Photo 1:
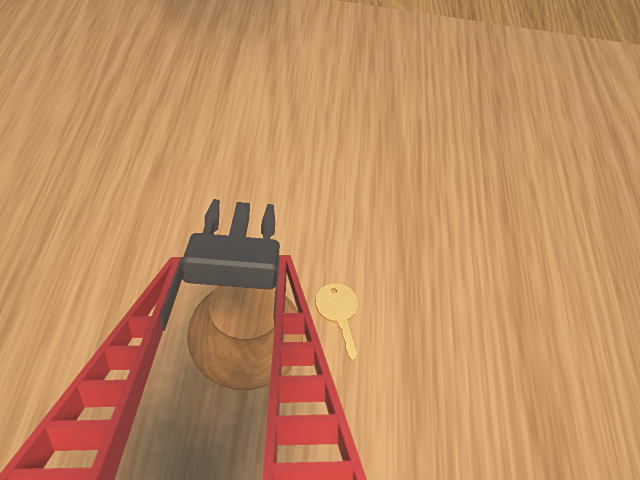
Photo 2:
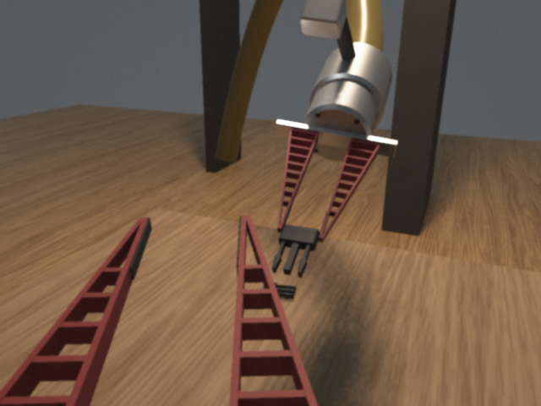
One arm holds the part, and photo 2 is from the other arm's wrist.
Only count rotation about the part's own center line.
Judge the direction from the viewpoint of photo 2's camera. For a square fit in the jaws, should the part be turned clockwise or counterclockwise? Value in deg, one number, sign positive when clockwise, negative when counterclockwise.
7
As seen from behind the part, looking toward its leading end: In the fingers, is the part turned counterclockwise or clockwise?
Clockwise
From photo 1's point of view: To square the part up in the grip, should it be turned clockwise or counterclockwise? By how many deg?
Counterclockwise, 7 deg
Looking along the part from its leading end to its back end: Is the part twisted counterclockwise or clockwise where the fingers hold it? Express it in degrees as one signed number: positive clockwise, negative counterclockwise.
-7
